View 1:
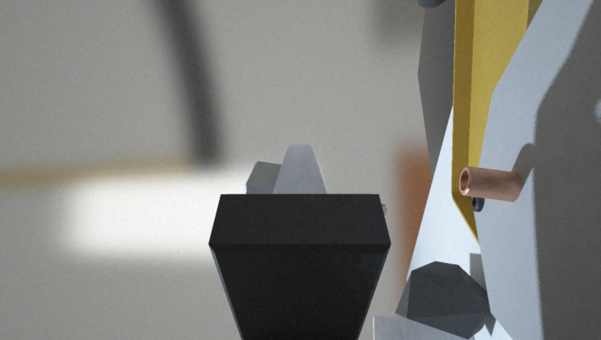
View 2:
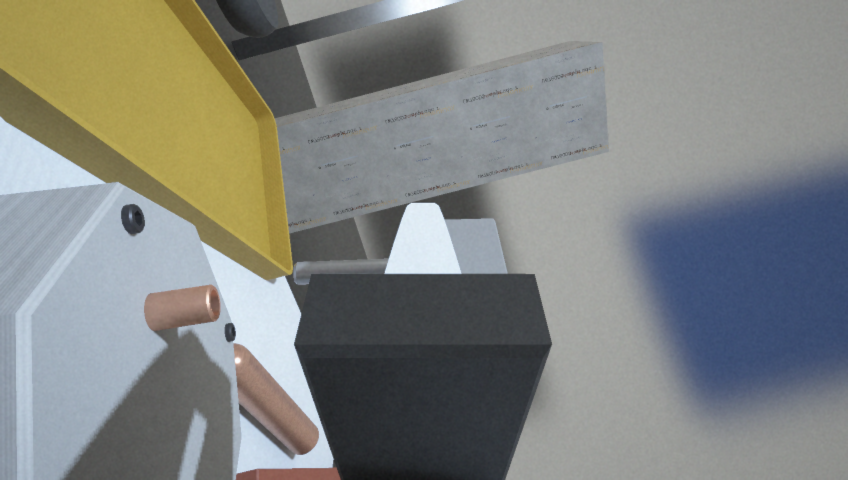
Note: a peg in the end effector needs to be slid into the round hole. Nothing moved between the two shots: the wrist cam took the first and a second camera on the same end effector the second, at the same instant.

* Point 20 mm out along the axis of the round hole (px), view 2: [305, 288]
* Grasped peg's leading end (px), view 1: [385, 212]
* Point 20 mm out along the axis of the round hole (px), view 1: [392, 170]
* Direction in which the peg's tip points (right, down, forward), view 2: [-0.99, 0.03, -0.15]
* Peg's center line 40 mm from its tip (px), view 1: [256, 192]
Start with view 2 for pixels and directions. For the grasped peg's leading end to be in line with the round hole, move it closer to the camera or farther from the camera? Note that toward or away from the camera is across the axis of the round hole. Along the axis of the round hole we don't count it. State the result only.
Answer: Farther
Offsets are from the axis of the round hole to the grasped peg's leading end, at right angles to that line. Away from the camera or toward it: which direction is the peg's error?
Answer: Toward the camera.
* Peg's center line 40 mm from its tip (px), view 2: [485, 265]
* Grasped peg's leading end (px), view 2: [294, 273]
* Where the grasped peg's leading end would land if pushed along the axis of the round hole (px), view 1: [453, 222]
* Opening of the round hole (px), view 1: [464, 180]
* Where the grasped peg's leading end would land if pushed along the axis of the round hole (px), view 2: [191, 288]
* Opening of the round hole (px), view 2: [214, 302]
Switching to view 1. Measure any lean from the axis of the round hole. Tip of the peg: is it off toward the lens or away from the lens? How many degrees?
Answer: Away from the lens, 6°
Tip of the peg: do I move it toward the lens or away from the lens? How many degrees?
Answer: Toward the lens, 6°
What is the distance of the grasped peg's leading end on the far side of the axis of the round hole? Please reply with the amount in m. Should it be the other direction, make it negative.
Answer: +0.0041
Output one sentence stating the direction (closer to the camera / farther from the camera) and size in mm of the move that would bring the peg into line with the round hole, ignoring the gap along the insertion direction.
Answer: Move it 4.1 mm closer to the camera.
